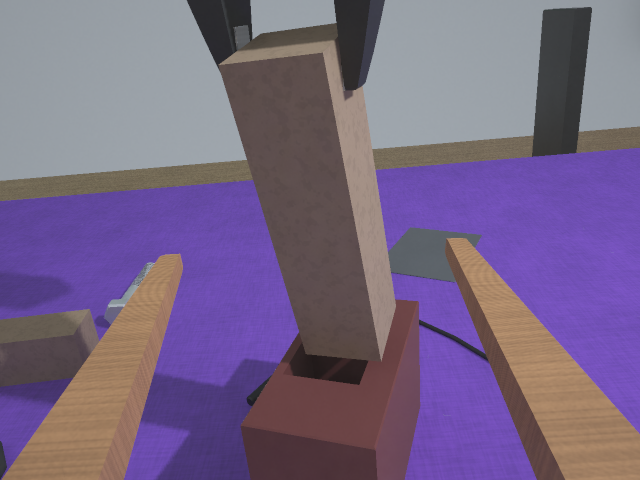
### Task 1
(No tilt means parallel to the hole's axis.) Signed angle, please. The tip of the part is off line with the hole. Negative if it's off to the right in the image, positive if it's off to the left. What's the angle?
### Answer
-6°
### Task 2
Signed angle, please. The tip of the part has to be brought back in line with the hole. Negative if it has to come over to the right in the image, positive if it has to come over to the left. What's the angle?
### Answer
6°
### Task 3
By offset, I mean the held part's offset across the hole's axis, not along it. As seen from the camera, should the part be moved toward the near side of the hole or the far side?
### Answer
near
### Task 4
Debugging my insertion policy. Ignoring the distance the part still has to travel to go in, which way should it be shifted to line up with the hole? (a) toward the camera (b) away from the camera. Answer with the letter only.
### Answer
a
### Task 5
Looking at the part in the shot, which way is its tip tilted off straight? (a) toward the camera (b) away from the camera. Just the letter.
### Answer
b
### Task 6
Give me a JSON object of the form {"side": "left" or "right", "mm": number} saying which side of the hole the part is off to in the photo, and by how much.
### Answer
{"side": "right", "mm": 11.5}
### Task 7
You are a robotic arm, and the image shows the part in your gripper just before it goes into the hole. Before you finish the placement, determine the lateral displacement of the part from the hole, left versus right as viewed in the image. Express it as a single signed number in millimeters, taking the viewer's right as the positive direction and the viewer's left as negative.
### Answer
+11.5 mm
